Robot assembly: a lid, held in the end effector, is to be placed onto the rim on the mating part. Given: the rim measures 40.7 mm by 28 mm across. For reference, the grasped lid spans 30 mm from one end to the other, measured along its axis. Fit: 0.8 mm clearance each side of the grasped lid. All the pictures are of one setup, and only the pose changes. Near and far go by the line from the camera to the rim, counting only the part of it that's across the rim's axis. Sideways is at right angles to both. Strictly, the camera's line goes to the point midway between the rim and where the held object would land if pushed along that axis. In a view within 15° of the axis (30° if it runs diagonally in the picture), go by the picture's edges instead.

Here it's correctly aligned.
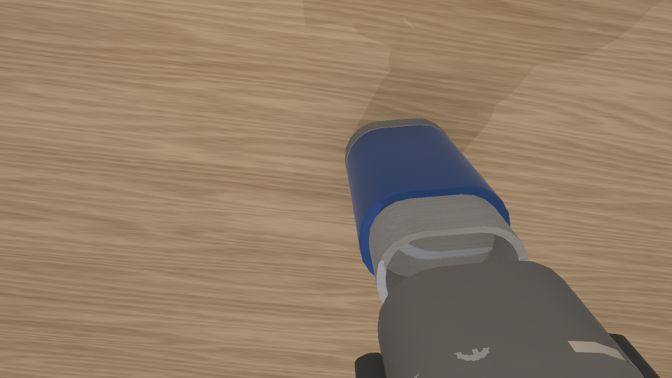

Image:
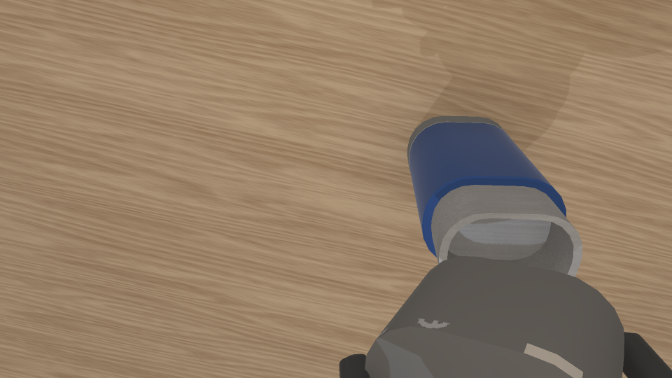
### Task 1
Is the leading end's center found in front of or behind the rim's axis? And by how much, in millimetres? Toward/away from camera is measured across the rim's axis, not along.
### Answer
in front, 5.3 mm
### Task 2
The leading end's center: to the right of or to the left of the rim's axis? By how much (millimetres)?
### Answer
left, 6.4 mm
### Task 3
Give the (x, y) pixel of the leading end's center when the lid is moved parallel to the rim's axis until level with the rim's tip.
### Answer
(482, 250)
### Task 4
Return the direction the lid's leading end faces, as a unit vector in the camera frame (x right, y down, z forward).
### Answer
[0.50, -0.32, 0.80]

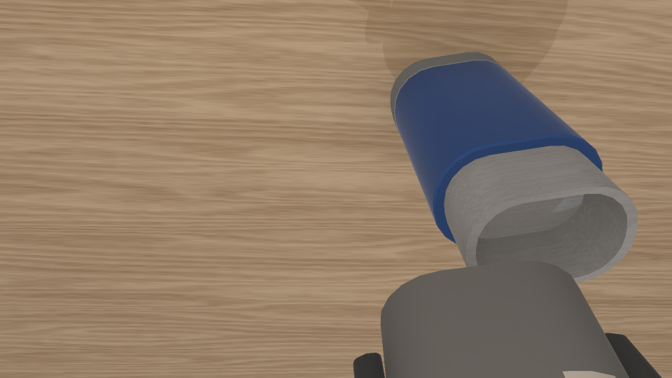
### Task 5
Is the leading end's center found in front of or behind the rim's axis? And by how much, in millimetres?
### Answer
behind, 0.4 mm
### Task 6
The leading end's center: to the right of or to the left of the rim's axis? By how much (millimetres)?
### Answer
left, 22.6 mm
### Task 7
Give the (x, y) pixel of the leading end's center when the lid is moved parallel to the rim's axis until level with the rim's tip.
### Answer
(465, 284)
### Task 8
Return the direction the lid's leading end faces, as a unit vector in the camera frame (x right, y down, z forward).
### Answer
[-0.01, -0.56, 0.83]
